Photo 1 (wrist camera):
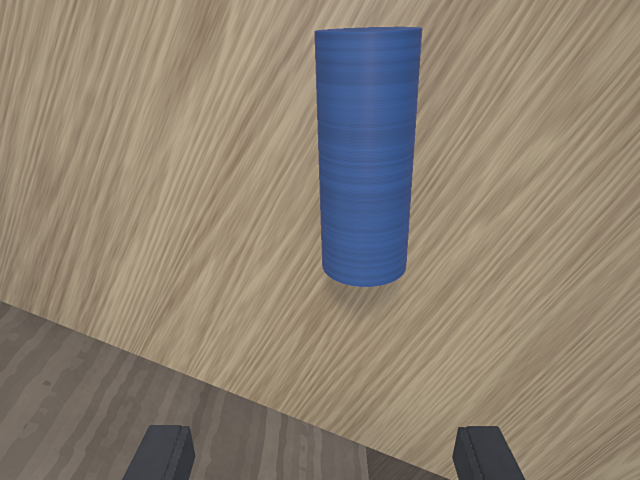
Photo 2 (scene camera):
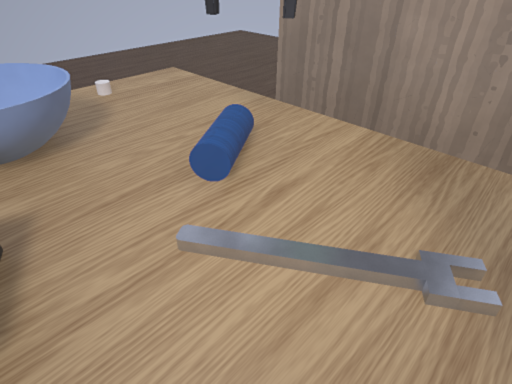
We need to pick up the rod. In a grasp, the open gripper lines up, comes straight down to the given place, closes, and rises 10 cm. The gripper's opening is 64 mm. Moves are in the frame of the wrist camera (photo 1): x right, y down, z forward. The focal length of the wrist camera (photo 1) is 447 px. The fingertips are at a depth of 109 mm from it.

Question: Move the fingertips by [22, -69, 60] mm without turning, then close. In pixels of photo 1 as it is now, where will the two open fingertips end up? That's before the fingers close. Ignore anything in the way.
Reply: [294, 188] and [463, 188]

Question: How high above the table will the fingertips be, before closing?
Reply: 50 mm

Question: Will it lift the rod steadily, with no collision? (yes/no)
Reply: no
